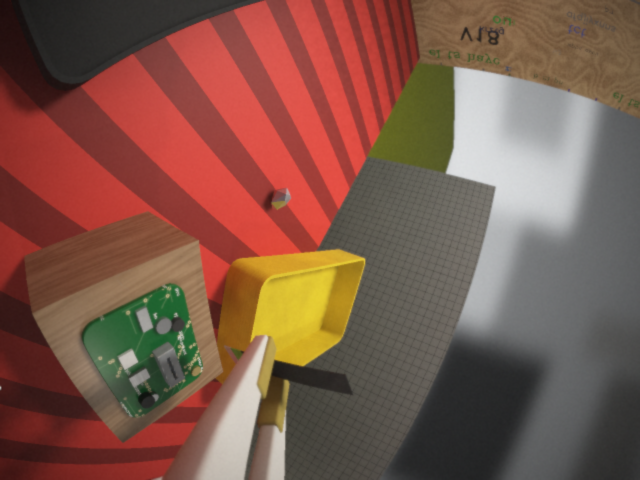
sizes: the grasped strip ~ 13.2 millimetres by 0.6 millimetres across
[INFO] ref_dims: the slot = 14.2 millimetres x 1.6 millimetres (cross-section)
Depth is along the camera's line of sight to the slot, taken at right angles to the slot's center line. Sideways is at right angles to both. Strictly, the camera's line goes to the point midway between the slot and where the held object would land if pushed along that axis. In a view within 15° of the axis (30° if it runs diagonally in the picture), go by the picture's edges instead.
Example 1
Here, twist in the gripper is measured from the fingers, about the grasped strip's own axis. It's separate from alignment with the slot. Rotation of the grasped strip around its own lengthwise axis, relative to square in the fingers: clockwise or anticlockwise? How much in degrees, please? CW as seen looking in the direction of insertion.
10° anticlockwise
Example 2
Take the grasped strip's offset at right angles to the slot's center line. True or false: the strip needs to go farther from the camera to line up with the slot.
False
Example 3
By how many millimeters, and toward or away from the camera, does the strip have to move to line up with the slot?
7 mm toward the camera.
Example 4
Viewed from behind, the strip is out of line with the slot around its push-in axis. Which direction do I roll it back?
Clockwise
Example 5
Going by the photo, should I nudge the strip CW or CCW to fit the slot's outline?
Nudge it 10° CW.
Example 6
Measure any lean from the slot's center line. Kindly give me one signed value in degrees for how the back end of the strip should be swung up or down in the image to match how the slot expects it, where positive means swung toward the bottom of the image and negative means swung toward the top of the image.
+13°
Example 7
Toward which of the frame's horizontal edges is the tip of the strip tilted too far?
Toward the bottom edge
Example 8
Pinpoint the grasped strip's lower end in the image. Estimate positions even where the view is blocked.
(230, 355)
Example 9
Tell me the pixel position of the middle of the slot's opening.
(172, 369)
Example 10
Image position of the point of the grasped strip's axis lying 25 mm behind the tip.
(275, 369)
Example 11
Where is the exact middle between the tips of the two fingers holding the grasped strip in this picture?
(271, 362)
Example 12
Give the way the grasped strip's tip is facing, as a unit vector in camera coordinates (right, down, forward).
[-0.89, 0.04, 0.46]
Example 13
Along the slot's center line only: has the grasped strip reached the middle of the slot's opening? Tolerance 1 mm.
no
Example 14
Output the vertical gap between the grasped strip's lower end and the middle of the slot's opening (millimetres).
14
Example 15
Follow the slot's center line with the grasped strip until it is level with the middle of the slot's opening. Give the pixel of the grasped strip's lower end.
(211, 340)
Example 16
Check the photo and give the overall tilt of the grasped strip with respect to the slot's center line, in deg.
19
